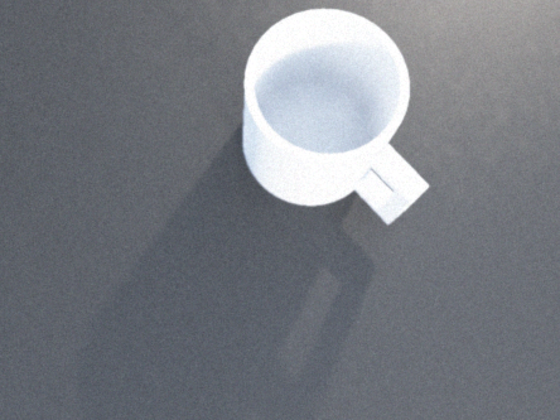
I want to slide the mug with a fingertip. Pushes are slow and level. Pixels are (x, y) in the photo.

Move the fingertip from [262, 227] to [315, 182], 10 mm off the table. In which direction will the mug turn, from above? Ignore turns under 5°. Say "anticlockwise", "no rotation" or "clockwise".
anticlockwise
